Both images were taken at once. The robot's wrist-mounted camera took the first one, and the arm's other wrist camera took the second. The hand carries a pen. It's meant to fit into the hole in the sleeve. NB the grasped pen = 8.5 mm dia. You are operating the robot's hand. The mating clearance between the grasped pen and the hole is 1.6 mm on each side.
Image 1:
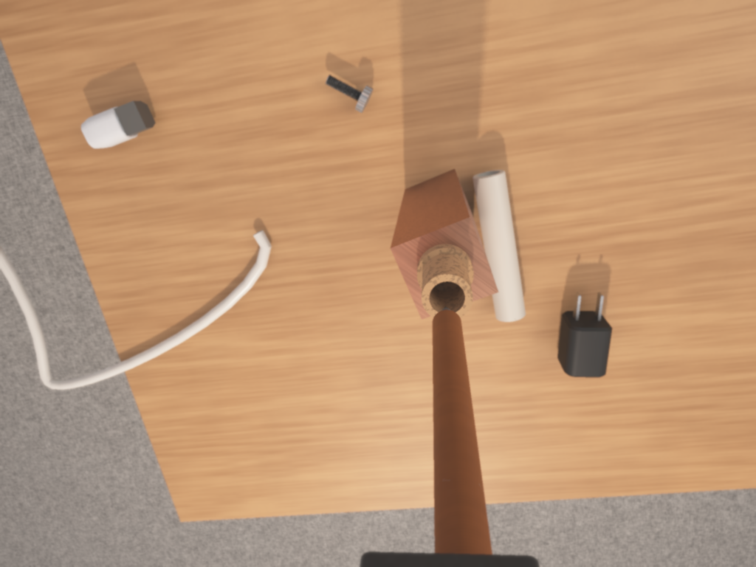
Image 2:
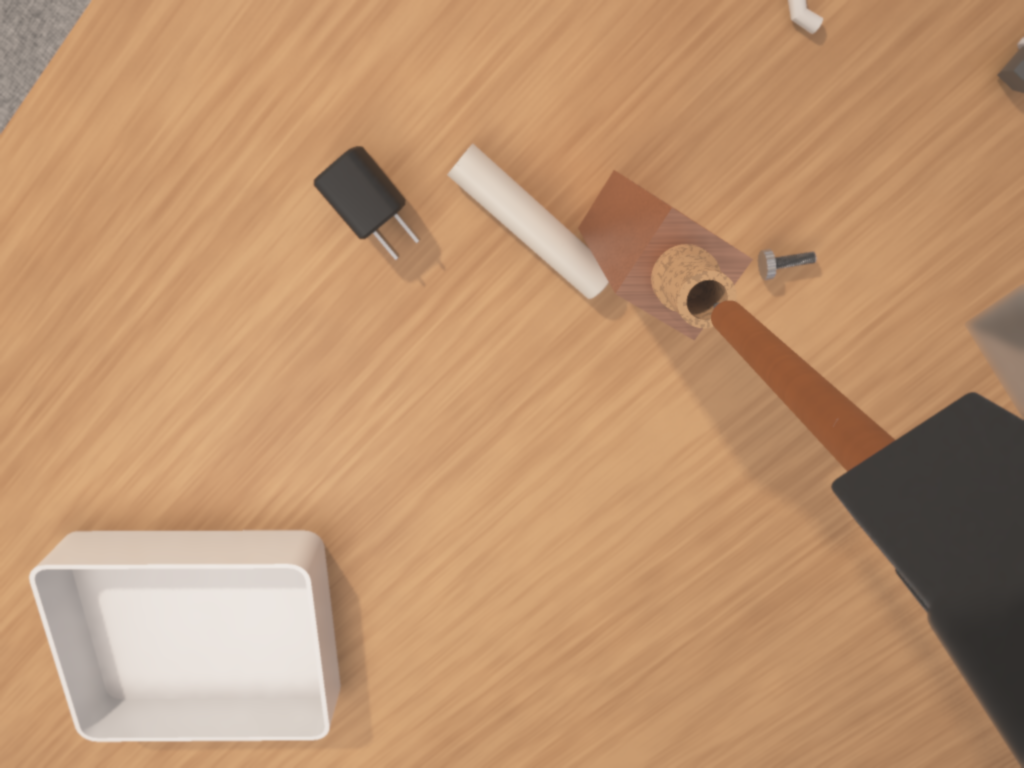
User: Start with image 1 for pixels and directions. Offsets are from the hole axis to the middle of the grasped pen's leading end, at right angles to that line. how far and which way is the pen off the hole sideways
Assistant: 0.7 mm left

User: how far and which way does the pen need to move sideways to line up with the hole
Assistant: 0.7 mm right
